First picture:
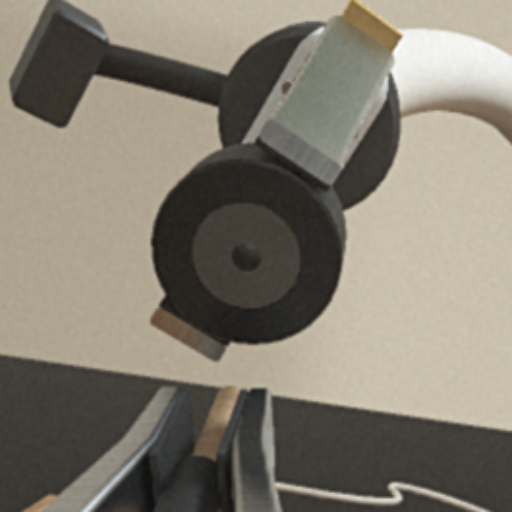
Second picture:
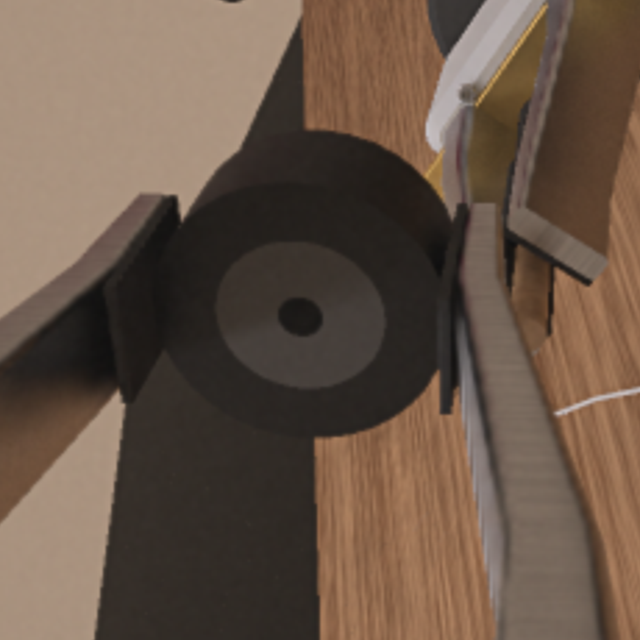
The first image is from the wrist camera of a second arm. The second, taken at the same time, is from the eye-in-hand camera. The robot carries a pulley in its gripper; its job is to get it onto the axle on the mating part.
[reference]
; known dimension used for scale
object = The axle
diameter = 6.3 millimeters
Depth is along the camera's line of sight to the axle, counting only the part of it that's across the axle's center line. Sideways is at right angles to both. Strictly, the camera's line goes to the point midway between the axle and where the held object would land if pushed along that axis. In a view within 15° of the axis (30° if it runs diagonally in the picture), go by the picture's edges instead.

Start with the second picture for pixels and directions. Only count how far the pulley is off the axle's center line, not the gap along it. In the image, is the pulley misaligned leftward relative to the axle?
Yes
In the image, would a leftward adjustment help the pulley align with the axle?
No
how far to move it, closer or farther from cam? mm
farther, 7.0 mm
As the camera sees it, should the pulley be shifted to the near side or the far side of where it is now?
the far side
